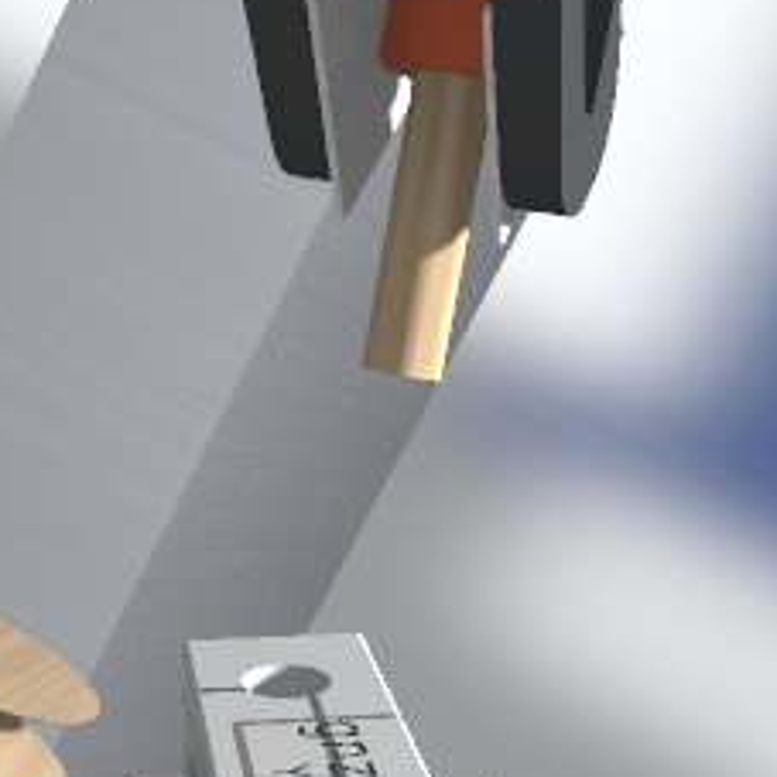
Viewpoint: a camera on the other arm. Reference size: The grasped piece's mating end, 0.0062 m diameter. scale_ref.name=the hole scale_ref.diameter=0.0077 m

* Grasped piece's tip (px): [401, 373]
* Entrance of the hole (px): [286, 681]
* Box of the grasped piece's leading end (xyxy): [361, 366, 440, 380]
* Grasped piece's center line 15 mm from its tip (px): [437, 176]
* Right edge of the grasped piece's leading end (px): [440, 380]
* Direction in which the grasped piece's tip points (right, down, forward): [-0.16, 0.96, 0.21]
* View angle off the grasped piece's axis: 87°
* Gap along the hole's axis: 27.2 mm
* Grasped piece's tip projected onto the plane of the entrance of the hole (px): [393, 696]

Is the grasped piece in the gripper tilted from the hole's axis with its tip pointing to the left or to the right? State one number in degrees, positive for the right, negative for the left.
-9

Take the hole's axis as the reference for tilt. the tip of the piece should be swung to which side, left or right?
right

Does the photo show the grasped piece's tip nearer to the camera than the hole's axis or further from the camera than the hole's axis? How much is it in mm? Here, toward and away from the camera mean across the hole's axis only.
Nearer, 3.2 mm

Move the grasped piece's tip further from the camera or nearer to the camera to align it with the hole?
Further

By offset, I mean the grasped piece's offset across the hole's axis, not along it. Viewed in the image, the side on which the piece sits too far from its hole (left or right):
Right

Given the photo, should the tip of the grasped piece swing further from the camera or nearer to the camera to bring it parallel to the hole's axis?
Further

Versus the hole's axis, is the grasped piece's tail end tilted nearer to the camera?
No
